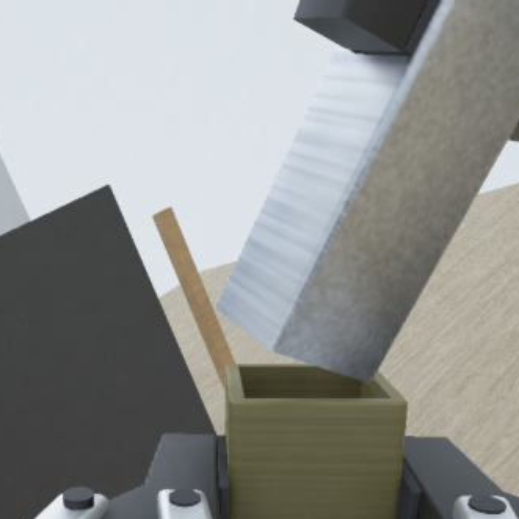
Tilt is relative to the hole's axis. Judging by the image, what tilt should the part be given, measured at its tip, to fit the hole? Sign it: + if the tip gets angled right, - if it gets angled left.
24.0°
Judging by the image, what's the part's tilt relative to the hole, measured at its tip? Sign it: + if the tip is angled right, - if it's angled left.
-24.0°
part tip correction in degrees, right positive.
24.0
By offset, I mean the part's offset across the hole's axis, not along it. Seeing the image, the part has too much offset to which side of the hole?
The left
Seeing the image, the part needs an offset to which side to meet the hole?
The right
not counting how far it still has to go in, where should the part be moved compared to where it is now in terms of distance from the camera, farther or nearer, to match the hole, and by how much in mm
farther, 6.2 mm
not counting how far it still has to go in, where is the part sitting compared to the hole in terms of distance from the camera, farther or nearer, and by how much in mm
nearer, 6.2 mm
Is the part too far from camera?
No
